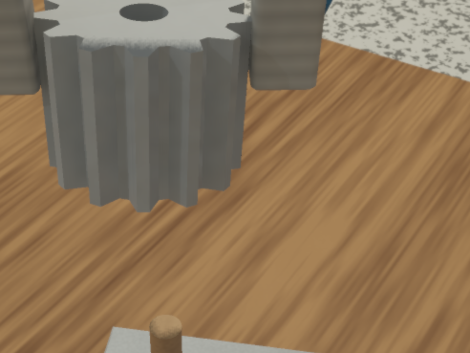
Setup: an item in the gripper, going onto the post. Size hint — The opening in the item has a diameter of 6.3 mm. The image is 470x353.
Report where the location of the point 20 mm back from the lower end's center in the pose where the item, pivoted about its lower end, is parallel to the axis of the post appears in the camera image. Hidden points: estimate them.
x=139, y=28
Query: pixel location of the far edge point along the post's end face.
x=164, y=314
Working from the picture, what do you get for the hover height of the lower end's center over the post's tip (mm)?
34.9 mm
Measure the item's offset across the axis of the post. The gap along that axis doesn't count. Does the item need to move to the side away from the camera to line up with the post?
No
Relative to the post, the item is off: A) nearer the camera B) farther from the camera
B
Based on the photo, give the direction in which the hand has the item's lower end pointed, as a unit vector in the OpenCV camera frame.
[-0.02, 0.77, 0.64]
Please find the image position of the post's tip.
x=165, y=326
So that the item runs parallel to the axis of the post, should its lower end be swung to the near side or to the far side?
Far side
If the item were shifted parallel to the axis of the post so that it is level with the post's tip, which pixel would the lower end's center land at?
x=154, y=319
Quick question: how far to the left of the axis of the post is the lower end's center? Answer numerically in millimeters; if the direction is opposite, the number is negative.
2.0
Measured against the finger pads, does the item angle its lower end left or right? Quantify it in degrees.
Left, 2 degrees
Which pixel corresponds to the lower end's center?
x=145, y=158
